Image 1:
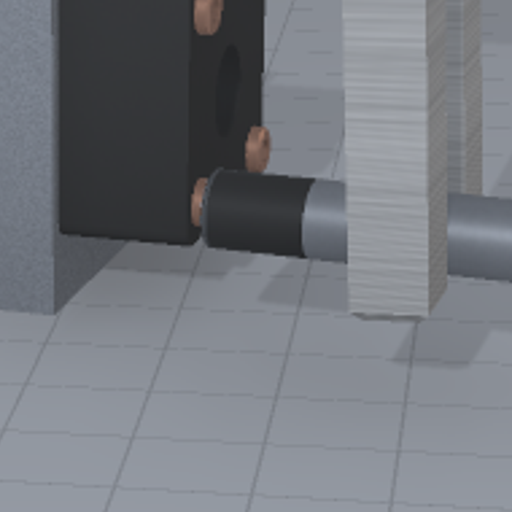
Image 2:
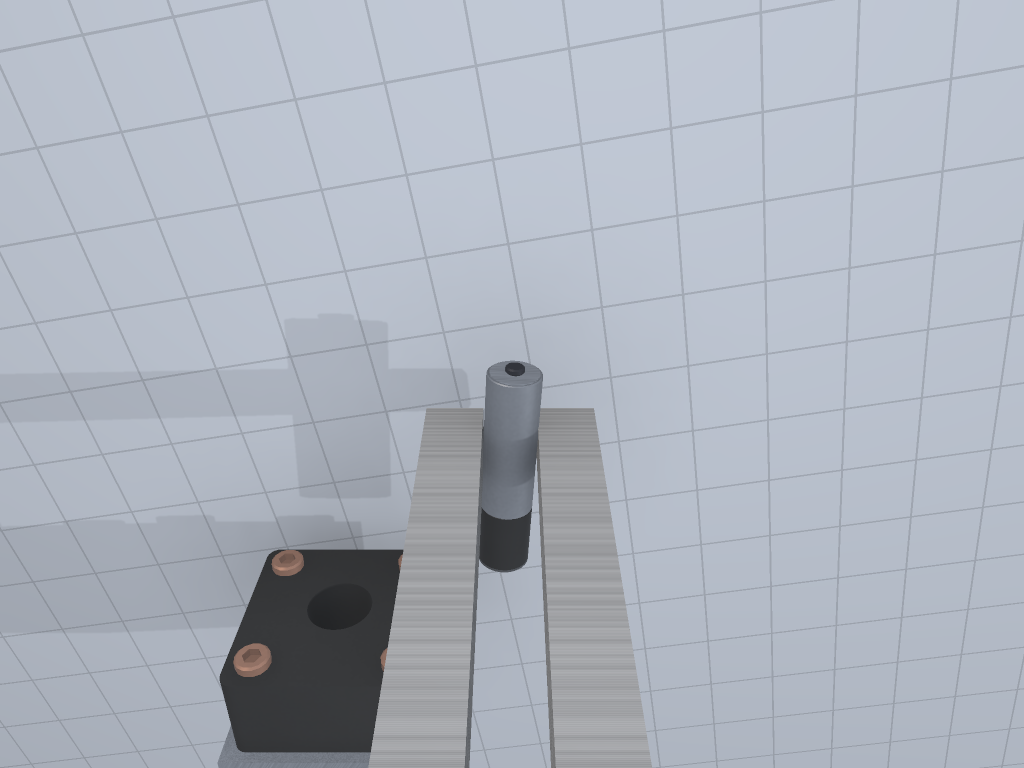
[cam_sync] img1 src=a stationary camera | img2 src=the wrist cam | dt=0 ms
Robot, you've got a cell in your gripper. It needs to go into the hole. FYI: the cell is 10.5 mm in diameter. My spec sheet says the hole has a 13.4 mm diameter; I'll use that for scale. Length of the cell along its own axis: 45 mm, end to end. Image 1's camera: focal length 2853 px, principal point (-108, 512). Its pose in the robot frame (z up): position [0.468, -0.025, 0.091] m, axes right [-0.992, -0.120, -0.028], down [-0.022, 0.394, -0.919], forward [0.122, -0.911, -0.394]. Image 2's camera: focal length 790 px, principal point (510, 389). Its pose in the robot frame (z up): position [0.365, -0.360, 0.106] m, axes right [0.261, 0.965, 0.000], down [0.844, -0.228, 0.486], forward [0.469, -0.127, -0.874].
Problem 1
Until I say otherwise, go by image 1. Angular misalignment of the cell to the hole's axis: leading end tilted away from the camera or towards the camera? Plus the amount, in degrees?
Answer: away, 3°
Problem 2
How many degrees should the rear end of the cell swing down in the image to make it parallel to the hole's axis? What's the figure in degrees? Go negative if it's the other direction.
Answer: -1
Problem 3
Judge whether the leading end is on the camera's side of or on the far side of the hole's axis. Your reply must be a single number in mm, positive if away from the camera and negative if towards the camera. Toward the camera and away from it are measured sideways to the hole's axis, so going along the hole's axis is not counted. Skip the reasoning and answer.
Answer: -30.7
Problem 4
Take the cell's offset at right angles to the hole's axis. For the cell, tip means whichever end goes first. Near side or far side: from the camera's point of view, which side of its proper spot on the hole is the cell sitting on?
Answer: Near side
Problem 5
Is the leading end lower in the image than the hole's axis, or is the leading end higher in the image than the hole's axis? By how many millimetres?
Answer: lower, 16.0 mm
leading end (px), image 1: (211, 208)
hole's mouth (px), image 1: (228, 91)
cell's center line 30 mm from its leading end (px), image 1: (434, 232)
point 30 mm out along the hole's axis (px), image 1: (437, 107)
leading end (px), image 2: (503, 556)
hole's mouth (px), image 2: (339, 605)
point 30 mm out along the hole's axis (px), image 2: (323, 488)
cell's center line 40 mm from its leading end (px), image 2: (513, 391)
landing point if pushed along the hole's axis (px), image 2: (503, 583)
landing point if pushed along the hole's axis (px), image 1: (157, 203)
